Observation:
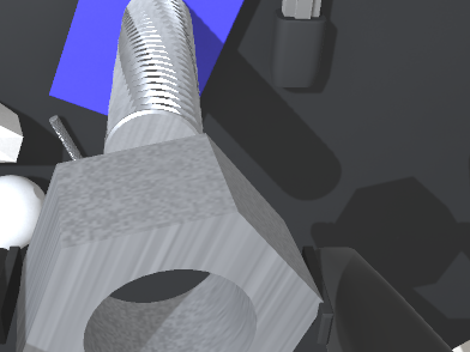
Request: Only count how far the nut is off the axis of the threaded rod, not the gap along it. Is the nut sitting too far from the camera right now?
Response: No
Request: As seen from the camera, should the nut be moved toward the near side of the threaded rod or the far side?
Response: far
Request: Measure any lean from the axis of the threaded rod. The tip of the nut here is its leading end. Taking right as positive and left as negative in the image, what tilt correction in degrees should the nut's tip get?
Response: 9°
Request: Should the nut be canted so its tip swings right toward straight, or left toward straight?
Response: Right
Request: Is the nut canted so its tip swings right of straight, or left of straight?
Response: Left
